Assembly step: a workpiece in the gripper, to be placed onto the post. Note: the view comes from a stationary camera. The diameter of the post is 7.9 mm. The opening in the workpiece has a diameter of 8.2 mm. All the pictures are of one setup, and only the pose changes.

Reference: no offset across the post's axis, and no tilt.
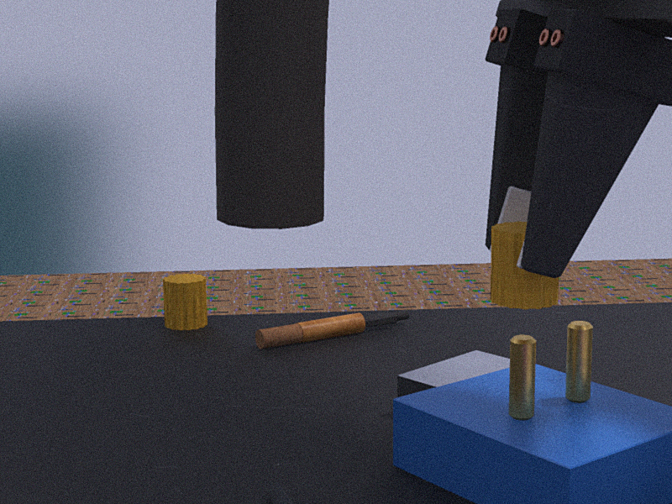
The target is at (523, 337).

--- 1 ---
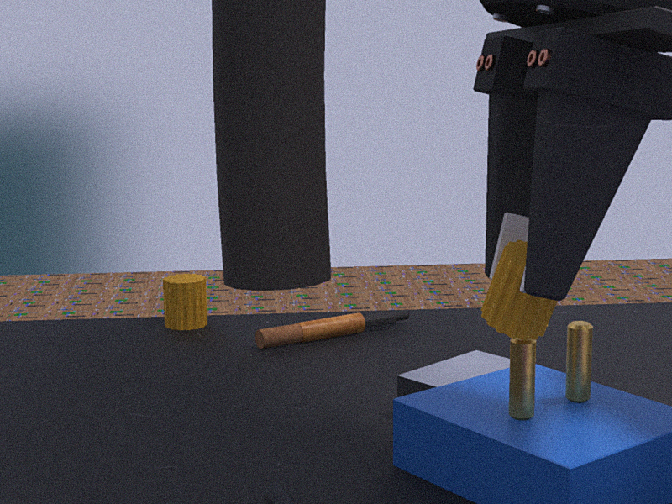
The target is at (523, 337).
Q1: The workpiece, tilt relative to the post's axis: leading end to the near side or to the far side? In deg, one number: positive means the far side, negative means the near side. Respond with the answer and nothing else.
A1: 15
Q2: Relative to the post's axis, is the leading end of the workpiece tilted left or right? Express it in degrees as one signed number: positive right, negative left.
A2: -17

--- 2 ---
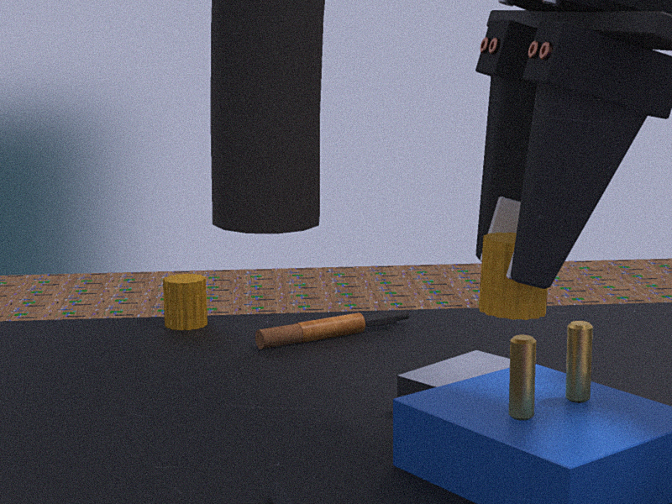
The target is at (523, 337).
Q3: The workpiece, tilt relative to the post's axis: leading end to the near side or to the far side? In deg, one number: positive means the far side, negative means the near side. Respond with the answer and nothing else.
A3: -1
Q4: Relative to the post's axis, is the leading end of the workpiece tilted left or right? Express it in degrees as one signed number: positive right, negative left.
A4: -3

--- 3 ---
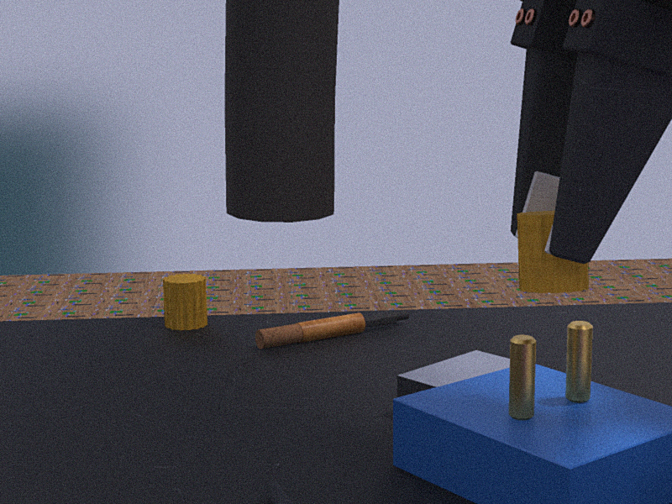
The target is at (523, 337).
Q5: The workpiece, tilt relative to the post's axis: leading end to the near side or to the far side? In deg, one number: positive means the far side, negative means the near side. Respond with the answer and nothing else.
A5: -6
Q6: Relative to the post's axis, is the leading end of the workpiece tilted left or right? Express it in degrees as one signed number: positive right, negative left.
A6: 3

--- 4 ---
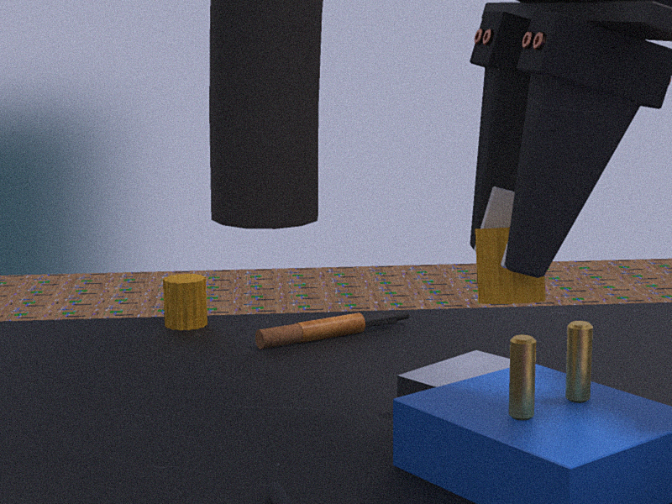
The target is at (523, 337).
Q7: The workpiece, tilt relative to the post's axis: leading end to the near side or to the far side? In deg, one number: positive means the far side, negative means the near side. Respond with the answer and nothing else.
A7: -11
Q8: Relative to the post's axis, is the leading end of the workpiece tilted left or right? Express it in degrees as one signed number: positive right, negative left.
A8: 4
